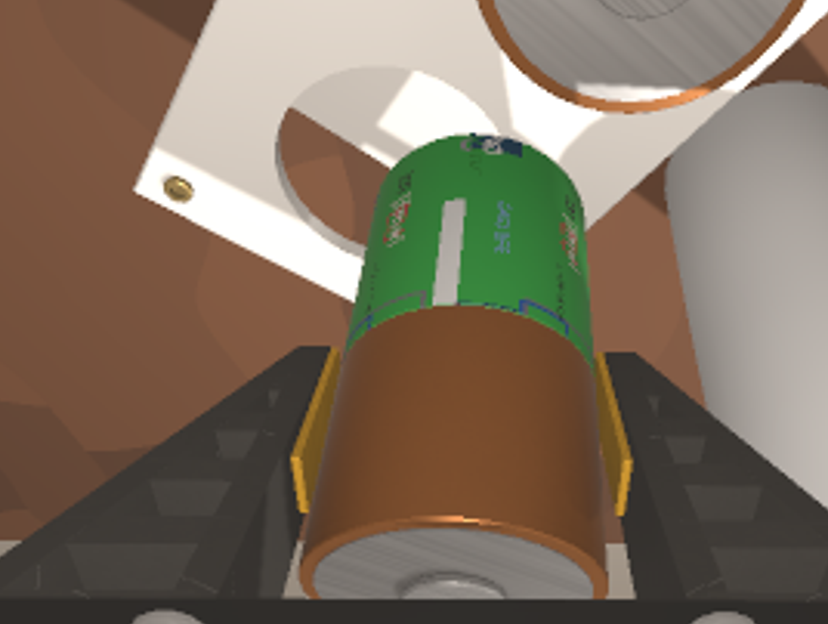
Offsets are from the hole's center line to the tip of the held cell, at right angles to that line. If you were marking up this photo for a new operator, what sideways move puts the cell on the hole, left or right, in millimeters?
Left, 14 mm
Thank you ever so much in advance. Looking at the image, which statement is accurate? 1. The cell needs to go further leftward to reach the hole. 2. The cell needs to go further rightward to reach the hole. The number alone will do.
1
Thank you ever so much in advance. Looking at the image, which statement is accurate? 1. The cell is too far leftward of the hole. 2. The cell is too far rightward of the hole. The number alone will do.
2
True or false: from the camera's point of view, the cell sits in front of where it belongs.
False
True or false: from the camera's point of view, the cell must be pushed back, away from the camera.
False
